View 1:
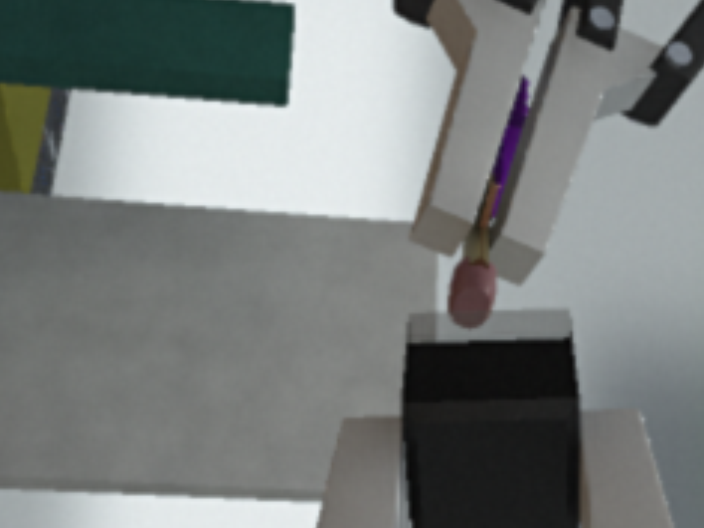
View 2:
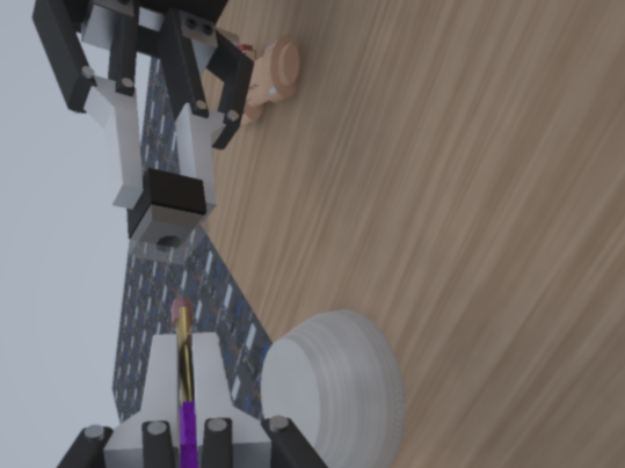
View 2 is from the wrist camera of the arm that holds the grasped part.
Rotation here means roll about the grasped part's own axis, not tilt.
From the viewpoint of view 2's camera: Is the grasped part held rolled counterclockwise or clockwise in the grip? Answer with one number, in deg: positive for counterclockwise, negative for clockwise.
-9
